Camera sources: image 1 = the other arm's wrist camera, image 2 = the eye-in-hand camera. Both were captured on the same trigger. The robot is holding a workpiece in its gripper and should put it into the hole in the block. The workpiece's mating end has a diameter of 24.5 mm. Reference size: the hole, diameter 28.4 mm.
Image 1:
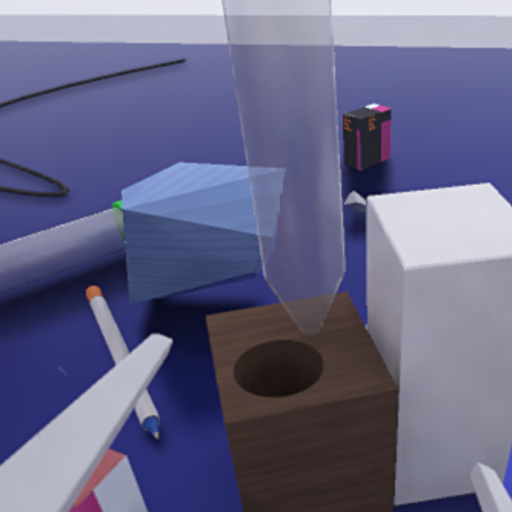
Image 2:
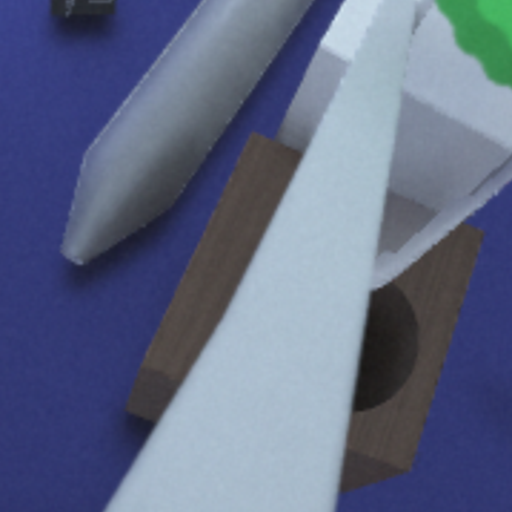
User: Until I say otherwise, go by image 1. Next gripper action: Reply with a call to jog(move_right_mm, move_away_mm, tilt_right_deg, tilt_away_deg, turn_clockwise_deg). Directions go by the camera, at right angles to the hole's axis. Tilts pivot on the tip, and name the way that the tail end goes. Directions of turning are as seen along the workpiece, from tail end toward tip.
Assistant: jog(-11.3, -12.5, 1, 0, 0)
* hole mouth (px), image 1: [278, 367]
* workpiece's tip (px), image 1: [310, 329]
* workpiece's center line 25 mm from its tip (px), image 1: [303, 261]
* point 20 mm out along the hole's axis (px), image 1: [272, 313]
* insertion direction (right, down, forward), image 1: [0.04, 0.76, 0.64]
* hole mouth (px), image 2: [352, 337]
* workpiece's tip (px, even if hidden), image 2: [331, 253]
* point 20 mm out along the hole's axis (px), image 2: [376, 317]
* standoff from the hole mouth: 4.1 mm
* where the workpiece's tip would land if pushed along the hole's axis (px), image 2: [327, 258]
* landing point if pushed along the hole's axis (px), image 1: [311, 339]
